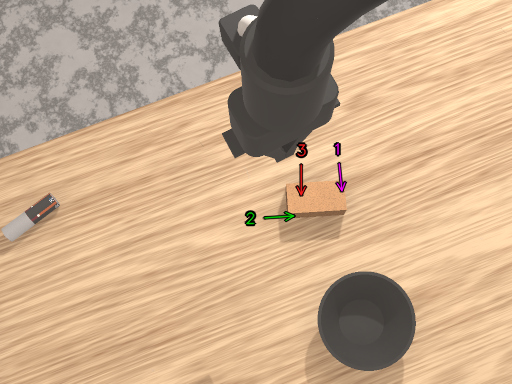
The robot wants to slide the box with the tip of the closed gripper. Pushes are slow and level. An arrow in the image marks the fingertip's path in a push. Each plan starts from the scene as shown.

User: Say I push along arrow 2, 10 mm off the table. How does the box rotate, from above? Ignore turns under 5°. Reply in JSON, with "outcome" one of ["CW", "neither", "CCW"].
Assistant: {"outcome": "CCW"}

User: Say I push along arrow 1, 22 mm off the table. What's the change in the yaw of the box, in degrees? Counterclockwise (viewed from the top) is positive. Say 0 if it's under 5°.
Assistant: -32

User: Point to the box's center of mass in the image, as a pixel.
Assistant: (315, 199)
